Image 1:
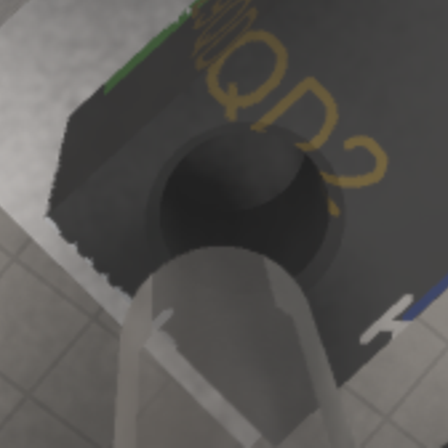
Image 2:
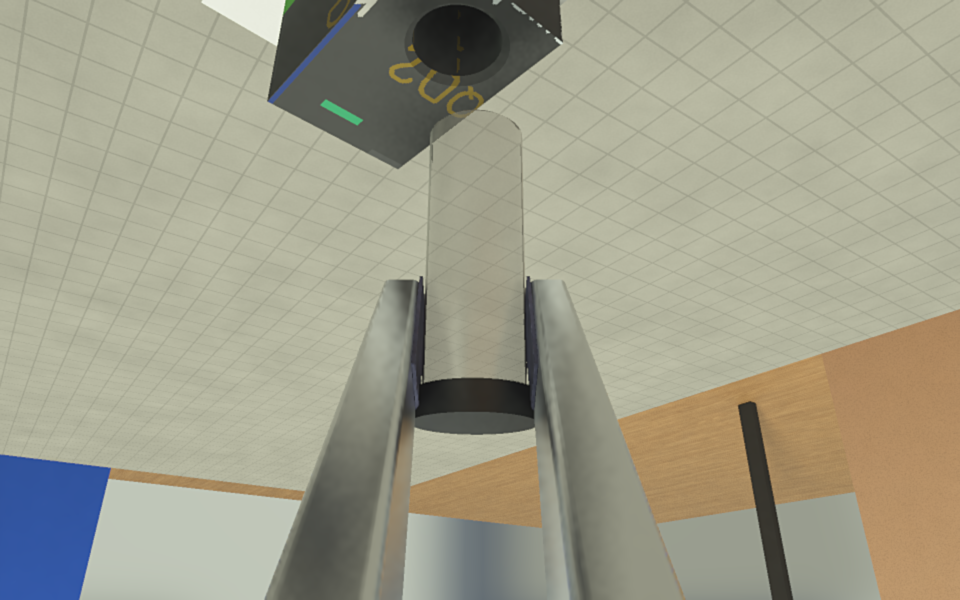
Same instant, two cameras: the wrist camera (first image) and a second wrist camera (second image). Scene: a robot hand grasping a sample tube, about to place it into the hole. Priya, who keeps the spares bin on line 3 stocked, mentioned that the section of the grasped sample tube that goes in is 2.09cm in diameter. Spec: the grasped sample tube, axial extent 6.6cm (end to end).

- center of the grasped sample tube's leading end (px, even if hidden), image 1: (217, 340)
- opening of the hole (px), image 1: (246, 218)
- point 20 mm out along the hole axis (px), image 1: (256, 290)
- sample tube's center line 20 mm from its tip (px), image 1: (229, 429)
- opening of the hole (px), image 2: (457, 47)
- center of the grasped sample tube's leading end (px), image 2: (476, 134)
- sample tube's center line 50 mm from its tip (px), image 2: (474, 345)
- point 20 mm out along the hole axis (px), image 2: (456, 109)
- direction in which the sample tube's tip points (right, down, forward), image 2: [0.01, -0.94, 0.34]
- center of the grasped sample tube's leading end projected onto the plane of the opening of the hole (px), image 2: (476, 43)
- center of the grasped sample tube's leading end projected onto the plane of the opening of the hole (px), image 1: (209, 227)

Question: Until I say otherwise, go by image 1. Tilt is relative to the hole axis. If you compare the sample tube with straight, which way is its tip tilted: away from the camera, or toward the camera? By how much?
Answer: Away from the camera, 6 degrees

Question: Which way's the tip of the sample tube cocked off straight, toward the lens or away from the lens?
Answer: Away

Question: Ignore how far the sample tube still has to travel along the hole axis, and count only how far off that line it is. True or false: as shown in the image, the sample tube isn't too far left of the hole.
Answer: False

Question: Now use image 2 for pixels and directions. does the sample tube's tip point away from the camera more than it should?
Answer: no

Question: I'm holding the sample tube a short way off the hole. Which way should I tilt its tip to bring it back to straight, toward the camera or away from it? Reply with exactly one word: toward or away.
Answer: away

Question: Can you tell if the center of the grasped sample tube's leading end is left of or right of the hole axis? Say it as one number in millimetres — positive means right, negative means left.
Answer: 5

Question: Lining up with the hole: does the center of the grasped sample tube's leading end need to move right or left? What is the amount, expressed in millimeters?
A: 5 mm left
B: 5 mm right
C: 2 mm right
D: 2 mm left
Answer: A
